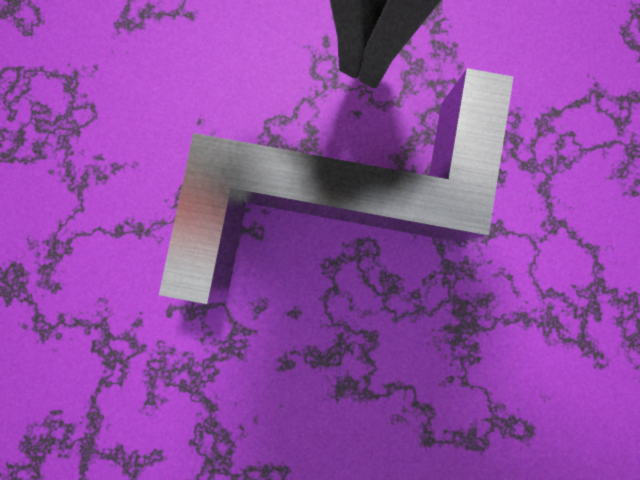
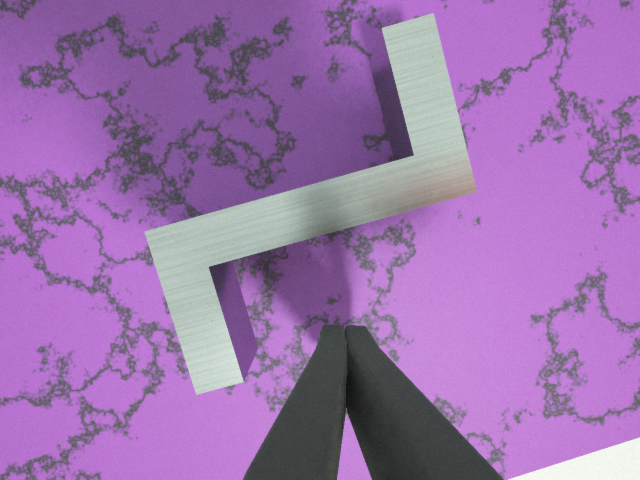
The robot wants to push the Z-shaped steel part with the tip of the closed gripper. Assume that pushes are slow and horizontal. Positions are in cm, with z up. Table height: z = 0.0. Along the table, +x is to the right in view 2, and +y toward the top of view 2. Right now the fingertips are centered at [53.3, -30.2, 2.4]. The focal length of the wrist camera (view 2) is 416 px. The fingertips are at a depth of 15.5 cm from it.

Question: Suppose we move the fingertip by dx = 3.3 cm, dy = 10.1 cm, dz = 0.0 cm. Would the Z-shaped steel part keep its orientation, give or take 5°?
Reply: No

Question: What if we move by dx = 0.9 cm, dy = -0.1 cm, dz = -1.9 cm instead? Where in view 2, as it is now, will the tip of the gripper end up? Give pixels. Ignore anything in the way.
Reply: [361, 341]
